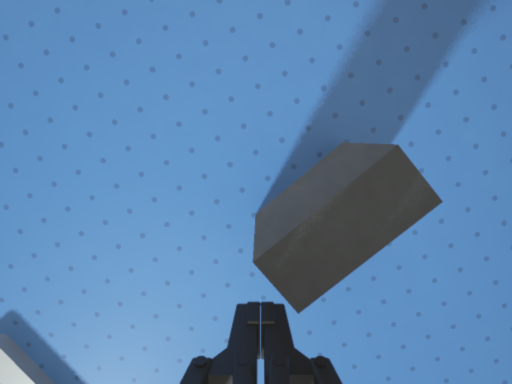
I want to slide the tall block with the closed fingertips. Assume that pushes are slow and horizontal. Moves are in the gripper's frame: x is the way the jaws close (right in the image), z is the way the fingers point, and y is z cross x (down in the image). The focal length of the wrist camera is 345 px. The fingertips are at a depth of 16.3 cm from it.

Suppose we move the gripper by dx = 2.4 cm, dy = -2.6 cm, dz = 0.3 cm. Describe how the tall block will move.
It slides, and turns counterclockwise by about 10° (seen from above).
